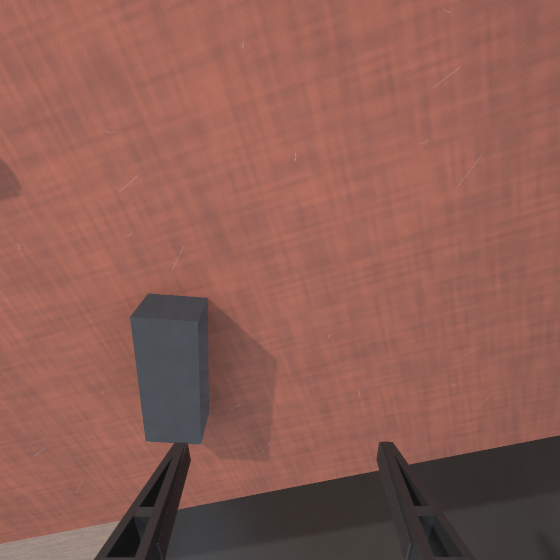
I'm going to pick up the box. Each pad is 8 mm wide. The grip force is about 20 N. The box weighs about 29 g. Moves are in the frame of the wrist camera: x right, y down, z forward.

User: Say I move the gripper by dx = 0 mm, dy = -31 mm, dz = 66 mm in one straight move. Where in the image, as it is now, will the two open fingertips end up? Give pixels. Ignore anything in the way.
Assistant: [223, 329] and [341, 328]

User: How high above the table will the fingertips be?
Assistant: 47 mm

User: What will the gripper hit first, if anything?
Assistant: Nothing

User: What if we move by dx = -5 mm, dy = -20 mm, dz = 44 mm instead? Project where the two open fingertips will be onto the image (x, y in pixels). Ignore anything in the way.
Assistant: [204, 358] and [339, 358]

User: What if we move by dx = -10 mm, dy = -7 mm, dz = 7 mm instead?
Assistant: [165, 420] and [342, 419]

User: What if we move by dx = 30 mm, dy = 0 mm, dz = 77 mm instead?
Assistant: [279, 381] and [390, 381]

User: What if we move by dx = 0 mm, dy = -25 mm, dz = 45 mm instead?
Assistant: [215, 347] and [349, 347]
